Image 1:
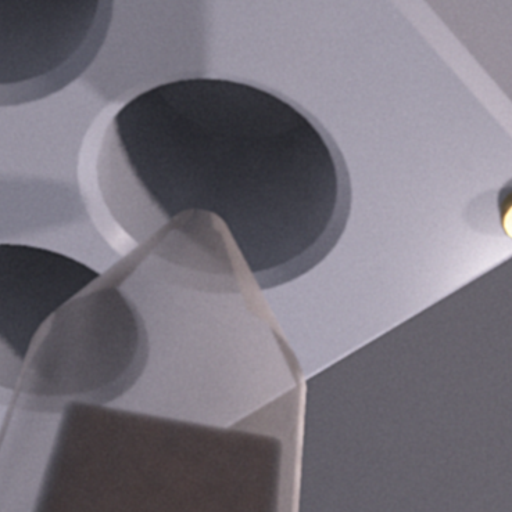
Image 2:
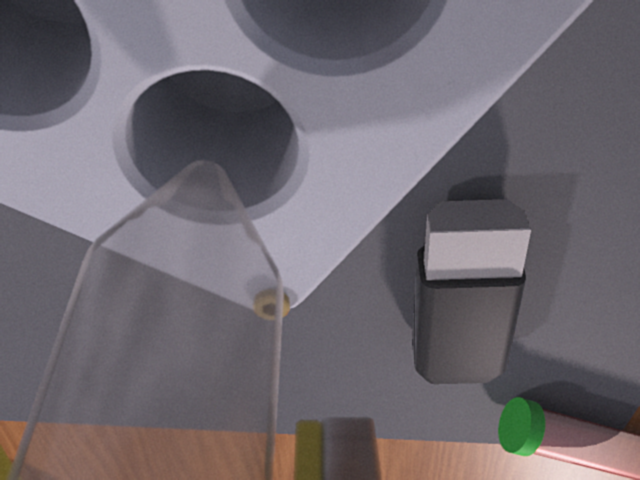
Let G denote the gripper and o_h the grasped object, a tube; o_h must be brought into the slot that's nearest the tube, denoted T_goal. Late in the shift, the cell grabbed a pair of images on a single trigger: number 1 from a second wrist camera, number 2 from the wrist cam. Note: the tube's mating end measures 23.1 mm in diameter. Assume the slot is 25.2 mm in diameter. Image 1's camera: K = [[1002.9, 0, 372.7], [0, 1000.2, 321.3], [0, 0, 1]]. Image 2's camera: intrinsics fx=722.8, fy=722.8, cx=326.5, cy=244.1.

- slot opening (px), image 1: [216, 193]
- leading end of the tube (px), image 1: [199, 232]
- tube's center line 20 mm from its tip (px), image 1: [169, 380]
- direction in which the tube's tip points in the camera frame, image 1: [0.00, -0.69, 0.72]
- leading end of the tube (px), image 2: [205, 177]
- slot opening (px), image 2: [211, 152]
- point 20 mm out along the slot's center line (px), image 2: [193, 248]
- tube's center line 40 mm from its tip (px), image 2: [155, 435]
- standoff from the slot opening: 6.9 mm
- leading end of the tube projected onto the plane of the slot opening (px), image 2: [211, 147]
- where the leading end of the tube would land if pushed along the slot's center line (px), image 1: [207, 190]
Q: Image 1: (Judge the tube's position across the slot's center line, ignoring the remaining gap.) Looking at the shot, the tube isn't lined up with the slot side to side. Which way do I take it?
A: Right
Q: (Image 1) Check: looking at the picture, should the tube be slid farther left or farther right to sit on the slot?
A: Farther right
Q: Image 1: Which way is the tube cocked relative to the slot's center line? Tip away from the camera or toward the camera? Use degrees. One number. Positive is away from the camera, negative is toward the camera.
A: 0
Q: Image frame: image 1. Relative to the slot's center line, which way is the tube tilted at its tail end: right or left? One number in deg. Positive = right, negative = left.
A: 0
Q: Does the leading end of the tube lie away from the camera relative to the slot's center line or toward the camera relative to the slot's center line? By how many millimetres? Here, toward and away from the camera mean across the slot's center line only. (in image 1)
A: toward, 0.1 mm
